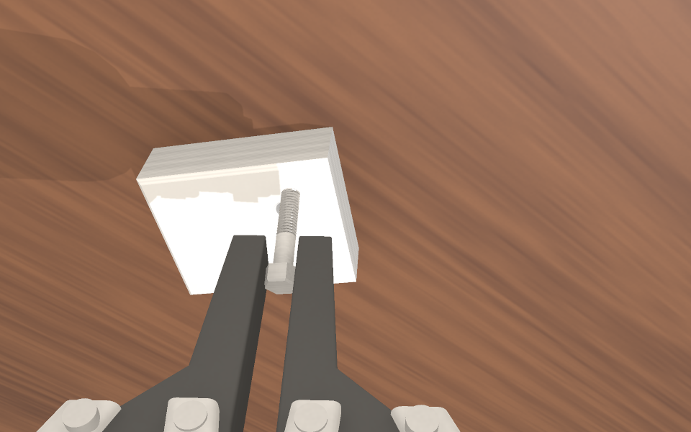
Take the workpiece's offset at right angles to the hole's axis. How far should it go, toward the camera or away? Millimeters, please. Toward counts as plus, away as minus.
-13.9 mm

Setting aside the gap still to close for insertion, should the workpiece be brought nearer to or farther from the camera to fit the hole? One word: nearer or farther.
farther

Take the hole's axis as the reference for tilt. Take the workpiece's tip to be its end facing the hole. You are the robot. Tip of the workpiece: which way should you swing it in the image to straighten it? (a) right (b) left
a

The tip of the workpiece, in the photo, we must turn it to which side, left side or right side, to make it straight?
right

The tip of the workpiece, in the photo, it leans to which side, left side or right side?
left

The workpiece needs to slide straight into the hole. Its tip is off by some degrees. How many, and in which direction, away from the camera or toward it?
18.1 degrees, toward the camera.
